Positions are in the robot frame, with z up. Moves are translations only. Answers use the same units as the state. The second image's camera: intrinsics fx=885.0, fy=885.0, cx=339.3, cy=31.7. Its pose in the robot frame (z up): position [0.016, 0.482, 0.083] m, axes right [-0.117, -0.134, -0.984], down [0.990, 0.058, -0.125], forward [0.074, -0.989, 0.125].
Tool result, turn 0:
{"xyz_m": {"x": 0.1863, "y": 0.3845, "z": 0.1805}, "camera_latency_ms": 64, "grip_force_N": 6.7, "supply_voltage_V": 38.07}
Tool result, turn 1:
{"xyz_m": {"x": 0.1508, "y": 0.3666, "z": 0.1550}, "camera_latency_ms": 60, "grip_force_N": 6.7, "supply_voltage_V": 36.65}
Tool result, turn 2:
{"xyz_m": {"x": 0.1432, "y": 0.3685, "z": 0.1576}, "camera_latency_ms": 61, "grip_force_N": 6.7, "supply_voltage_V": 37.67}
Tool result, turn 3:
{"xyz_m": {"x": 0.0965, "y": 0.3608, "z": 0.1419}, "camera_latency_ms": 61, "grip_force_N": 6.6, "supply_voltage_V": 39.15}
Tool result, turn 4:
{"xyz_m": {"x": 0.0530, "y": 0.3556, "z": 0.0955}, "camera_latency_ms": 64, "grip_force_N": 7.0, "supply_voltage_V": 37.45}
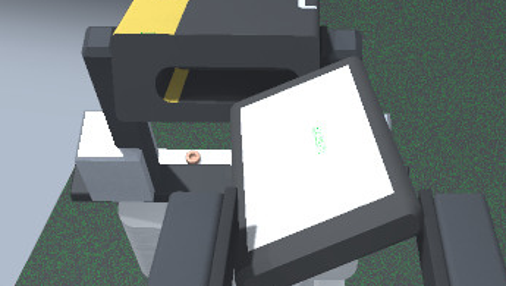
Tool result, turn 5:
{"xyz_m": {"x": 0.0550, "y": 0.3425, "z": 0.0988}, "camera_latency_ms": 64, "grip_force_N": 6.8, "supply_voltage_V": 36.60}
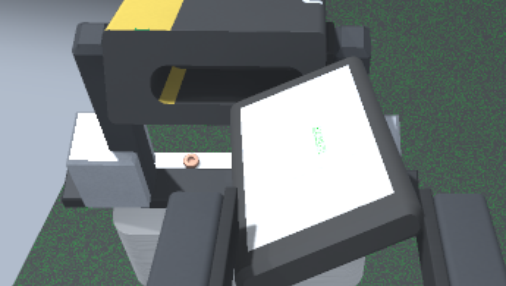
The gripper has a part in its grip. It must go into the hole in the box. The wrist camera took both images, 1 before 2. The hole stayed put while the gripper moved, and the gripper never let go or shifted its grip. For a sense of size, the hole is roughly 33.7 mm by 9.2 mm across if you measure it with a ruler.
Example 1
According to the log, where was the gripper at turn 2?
{"x": 0.1432, "y": 0.3685, "z": 0.1576}
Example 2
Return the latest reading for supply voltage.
36.60 V
